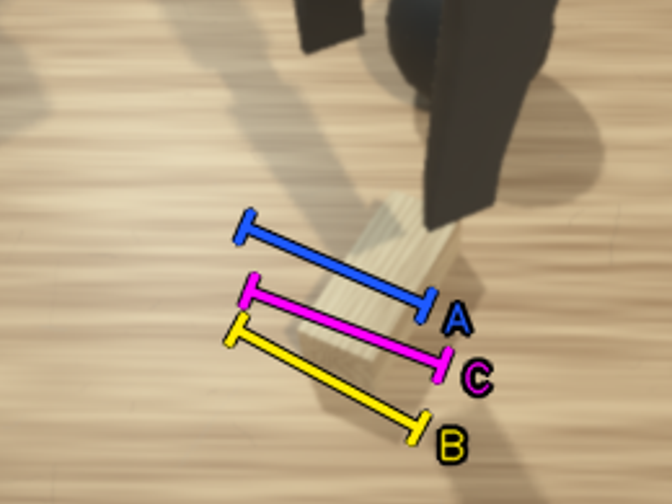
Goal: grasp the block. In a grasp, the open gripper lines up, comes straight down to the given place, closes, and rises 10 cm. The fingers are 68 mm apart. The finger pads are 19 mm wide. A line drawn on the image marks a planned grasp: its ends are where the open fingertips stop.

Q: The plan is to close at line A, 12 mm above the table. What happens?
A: It's held firmly, and lifts cleanly.
